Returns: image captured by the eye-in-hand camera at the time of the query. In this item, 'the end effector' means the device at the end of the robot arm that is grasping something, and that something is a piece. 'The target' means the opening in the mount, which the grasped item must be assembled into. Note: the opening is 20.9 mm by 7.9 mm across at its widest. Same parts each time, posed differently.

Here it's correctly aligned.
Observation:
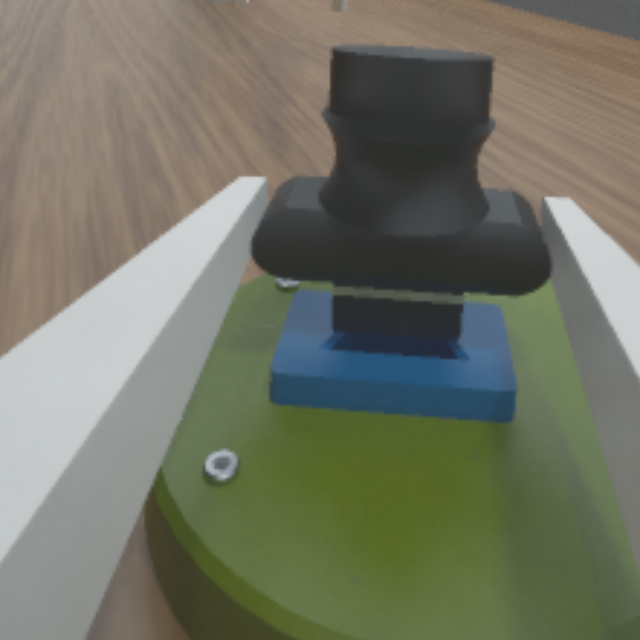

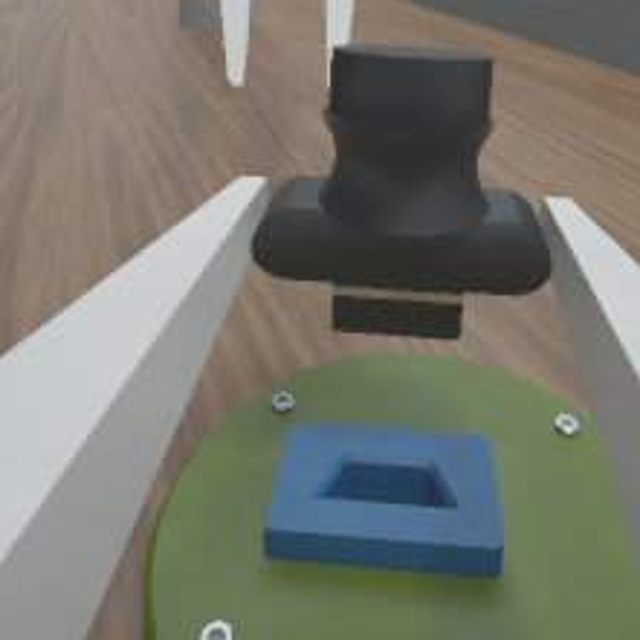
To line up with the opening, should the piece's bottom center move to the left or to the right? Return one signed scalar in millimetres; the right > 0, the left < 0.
0.0
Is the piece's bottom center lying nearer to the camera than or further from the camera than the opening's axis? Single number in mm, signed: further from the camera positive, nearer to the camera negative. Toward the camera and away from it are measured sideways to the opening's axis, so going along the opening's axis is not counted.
0.1
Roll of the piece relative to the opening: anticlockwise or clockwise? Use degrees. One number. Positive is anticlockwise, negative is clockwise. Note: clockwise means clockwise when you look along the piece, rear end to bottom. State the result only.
0
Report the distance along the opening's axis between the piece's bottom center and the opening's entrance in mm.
27.5 mm

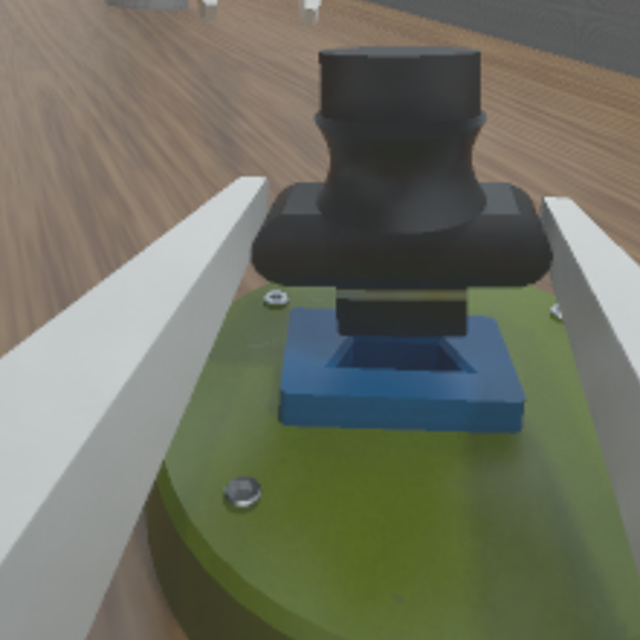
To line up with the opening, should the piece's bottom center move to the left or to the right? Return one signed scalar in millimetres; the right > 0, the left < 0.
-0.1
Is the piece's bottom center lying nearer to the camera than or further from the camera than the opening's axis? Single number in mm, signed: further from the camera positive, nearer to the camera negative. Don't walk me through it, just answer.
-0.1
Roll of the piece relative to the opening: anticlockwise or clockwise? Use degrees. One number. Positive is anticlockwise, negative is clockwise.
-6
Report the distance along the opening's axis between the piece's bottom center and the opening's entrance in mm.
4.7 mm

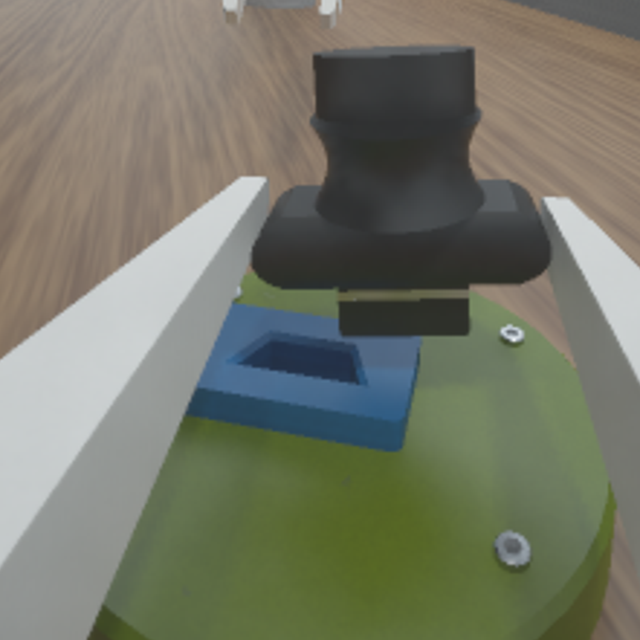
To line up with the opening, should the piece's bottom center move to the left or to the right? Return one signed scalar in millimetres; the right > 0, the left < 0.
-16.2
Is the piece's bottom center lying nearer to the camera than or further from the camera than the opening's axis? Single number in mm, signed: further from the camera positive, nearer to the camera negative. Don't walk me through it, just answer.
-2.7
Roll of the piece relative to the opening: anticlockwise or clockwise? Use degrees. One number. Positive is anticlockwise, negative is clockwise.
7
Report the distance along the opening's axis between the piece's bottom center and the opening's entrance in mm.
7.9 mm

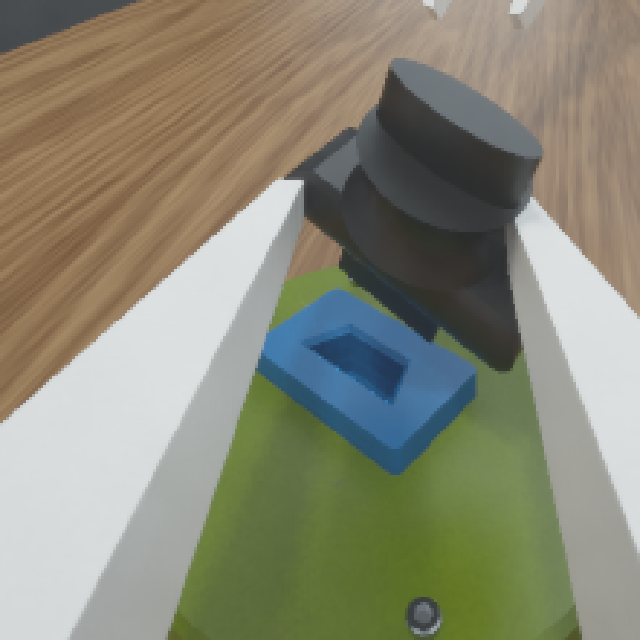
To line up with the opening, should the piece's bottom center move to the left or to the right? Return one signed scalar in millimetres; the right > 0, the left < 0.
-6.4
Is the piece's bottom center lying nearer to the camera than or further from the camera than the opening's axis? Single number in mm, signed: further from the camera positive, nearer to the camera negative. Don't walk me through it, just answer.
-3.8
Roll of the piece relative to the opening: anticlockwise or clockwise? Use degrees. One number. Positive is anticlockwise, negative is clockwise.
7
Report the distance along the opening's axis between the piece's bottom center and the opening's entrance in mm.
15.7 mm
